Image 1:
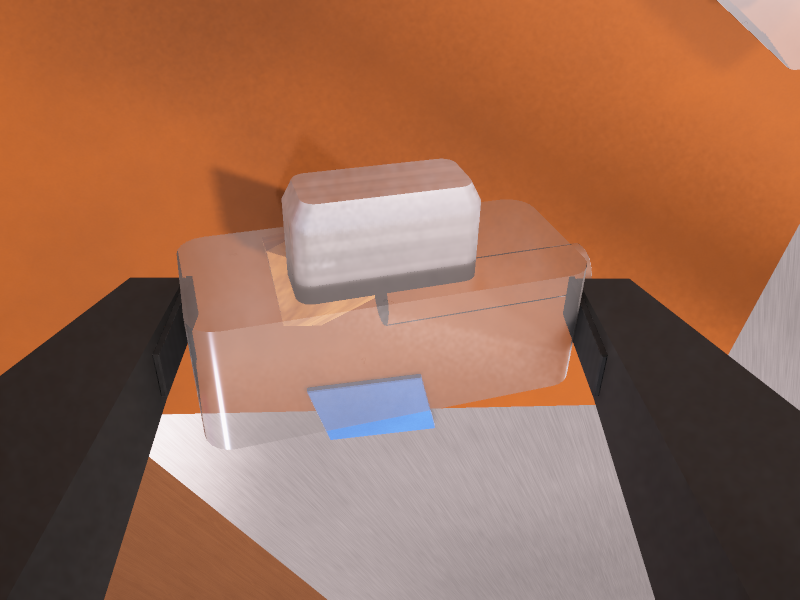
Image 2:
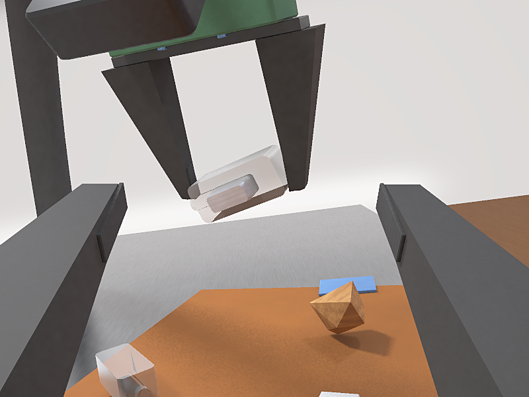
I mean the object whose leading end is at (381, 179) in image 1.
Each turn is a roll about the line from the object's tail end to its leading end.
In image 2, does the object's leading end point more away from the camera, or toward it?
toward
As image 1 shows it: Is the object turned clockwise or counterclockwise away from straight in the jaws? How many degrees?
counterclockwise, 16 deg
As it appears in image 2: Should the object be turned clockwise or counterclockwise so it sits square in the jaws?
clockwise
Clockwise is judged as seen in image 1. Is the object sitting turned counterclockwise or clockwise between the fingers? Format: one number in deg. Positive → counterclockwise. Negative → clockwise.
+16
